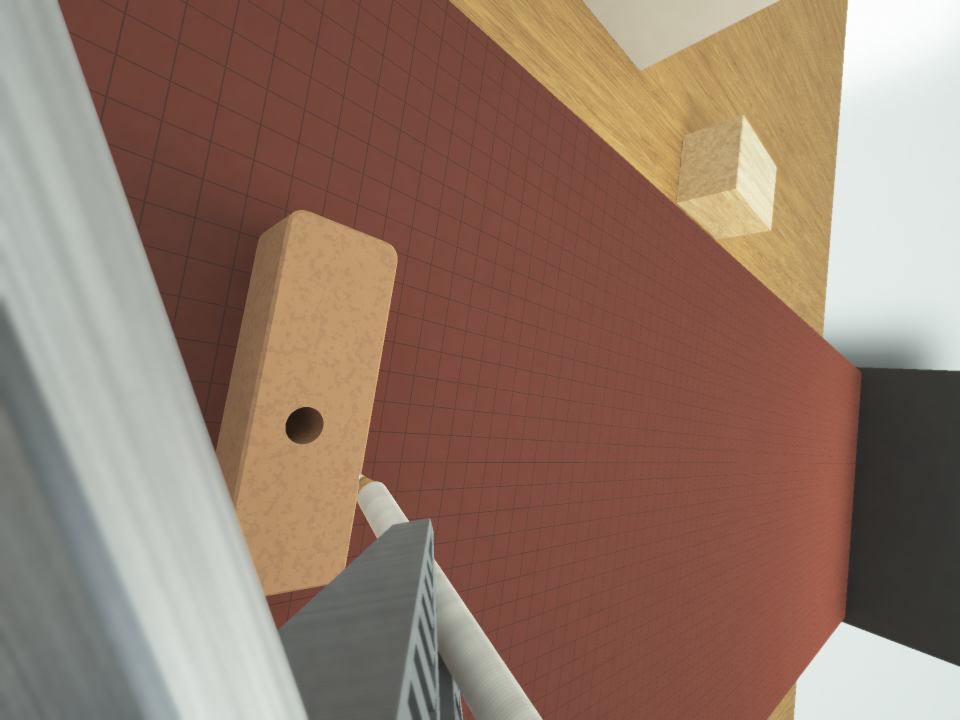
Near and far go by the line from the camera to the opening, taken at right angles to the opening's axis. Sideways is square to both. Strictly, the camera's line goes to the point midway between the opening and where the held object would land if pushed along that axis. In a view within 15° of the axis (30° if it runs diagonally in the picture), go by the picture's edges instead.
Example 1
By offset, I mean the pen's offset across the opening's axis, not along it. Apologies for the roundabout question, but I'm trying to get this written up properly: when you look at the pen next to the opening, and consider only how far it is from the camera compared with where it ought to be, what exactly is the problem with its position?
It's too far from the camera

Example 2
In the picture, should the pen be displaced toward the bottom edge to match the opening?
No

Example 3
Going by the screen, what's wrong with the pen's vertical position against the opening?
It's low

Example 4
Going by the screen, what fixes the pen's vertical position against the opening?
Bring it higher

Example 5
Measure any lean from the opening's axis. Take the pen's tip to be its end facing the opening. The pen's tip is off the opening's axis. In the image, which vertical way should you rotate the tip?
Down
